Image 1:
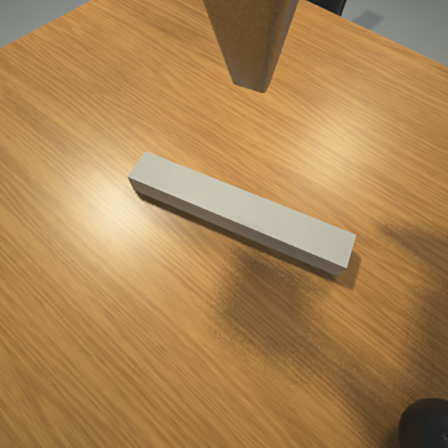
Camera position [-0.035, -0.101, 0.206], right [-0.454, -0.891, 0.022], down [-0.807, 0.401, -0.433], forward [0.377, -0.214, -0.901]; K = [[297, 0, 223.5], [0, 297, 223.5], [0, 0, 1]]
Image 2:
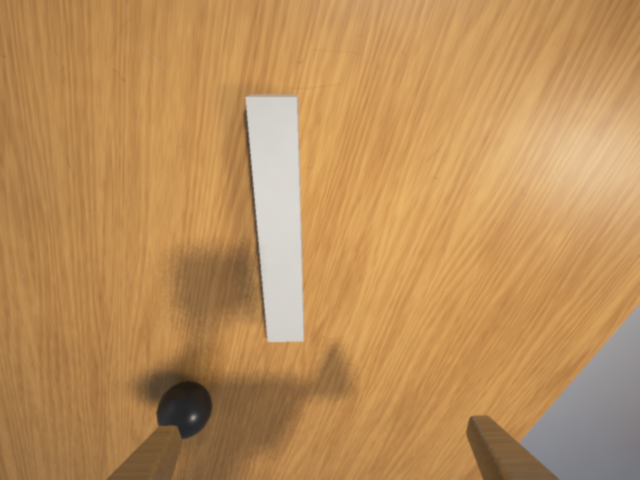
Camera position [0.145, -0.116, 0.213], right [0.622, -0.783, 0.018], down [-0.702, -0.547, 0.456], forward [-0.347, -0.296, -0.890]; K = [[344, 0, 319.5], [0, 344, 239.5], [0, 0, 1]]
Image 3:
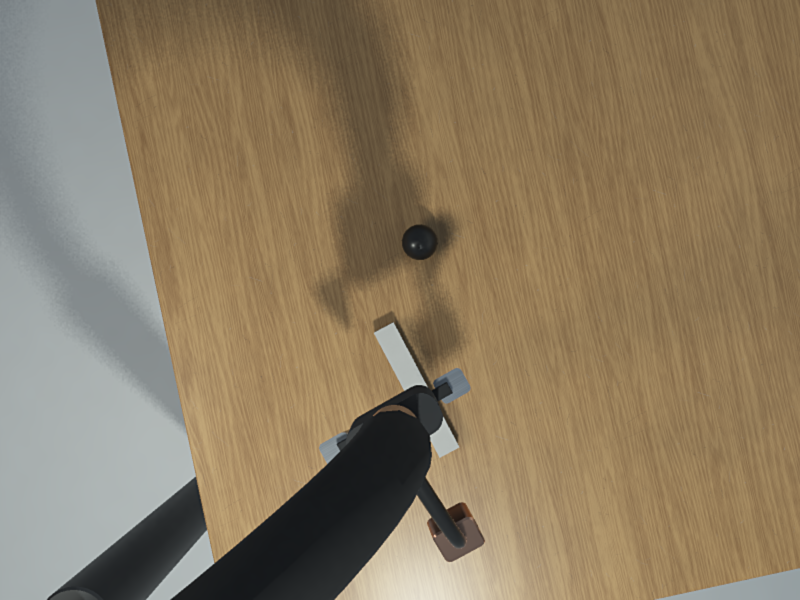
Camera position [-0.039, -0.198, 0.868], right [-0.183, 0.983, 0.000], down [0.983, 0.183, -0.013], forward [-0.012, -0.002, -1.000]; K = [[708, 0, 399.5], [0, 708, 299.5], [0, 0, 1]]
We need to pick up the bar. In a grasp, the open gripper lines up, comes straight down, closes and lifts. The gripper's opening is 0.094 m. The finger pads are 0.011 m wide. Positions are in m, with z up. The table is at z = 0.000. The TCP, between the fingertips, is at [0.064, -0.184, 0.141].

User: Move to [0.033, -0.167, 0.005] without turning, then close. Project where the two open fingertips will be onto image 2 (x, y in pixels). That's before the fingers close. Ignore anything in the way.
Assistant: [203, 259] and [339, 255]

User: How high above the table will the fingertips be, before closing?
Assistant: 0.005 m

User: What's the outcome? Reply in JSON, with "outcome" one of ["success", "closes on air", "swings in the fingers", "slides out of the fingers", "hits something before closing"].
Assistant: {"outcome": "success"}

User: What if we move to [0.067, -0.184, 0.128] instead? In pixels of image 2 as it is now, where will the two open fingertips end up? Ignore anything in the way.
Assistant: [196, 395] and [460, 387]

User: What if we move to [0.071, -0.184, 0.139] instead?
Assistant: [192, 417] and [482, 408]

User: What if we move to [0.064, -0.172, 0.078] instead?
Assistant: [202, 298] and [398, 292]
